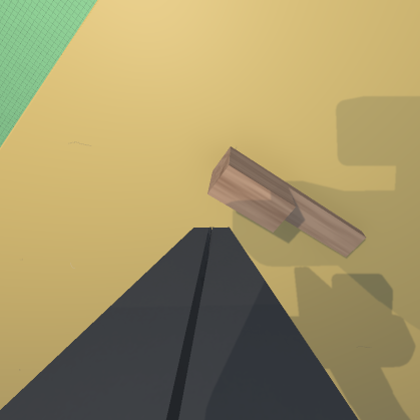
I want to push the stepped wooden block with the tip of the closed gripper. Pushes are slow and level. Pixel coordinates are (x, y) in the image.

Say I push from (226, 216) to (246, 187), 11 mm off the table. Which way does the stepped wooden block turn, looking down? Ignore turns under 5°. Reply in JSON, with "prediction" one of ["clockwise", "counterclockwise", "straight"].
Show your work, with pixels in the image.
In the image, it goes mostly up.
The center of mass is at (270, 197).
The push's line passes left of the center of mass.
Pushing up, left of the center of mass, turns it clockwise.
Answer: {"prediction": "clockwise"}
